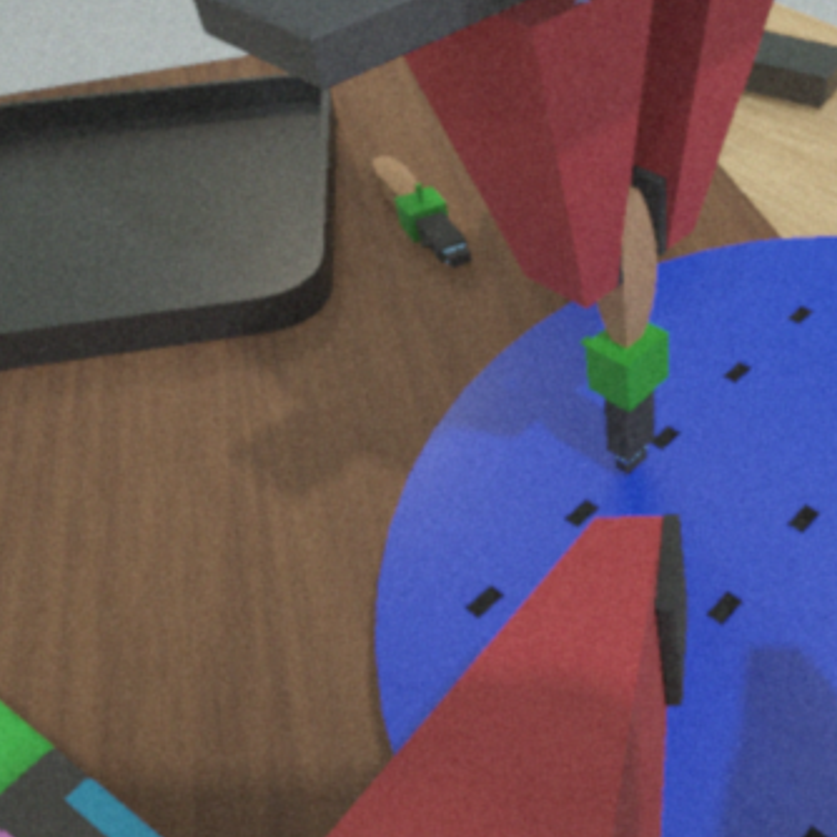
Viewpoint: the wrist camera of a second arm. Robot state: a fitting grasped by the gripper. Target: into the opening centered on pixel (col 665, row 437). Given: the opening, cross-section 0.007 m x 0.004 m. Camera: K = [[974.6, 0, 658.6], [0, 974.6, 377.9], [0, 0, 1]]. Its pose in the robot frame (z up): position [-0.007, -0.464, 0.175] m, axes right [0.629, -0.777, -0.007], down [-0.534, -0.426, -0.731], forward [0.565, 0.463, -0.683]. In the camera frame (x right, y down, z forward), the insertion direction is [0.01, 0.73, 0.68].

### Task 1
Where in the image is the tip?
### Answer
(631, 462)
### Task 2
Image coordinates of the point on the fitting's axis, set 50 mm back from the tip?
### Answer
(624, 271)
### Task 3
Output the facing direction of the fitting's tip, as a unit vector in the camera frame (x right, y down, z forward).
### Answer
[0.01, 0.73, 0.68]
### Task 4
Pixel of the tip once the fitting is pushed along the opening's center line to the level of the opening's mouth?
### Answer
(632, 468)
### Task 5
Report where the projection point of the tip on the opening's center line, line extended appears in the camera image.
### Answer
(665, 431)
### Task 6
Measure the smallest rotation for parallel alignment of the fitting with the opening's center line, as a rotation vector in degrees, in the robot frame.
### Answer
[0, 0, 0]
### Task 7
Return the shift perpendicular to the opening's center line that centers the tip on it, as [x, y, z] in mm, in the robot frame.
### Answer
[11.3, 0.1, 0.0]
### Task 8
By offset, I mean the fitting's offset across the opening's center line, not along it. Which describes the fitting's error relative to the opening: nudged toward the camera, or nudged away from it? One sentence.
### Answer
It's nudged toward the camera.
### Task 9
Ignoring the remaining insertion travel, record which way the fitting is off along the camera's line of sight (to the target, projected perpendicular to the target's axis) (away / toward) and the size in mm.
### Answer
Toward, 8.7 mm
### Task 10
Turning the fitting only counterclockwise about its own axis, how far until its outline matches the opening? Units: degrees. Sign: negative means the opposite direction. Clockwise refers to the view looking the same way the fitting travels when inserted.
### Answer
-1
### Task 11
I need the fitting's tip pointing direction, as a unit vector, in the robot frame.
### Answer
[0.00, 0.00, -1.00]
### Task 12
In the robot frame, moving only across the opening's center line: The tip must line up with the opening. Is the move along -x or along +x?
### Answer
+x
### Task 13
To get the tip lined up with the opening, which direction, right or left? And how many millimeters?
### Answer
right, 7.3 mm
